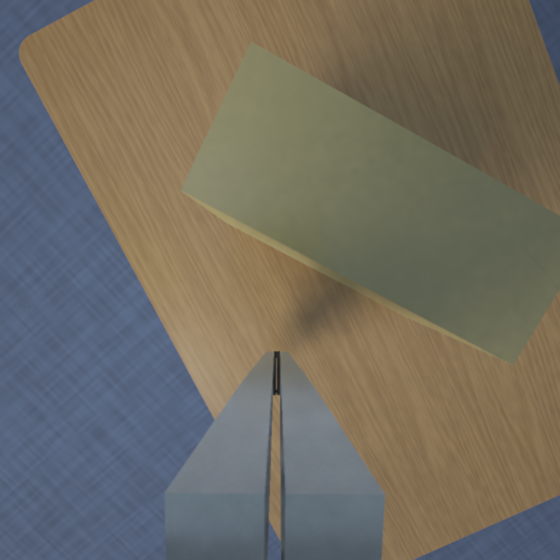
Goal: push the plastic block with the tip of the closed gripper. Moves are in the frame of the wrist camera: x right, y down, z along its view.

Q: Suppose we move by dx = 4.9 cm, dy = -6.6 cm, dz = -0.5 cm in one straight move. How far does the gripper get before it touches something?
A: About 3.4 cm

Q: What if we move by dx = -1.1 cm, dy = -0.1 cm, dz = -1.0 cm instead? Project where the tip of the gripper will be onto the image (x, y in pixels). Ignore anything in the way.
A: (253, 369)

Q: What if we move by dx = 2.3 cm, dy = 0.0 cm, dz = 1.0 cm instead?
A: (320, 357)

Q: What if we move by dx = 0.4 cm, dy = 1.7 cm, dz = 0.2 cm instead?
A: (284, 397)

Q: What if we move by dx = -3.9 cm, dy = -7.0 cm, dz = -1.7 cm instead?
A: (184, 212)

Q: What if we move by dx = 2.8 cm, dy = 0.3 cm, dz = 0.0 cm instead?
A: (332, 370)

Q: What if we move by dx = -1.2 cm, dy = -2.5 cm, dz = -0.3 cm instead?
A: (252, 313)
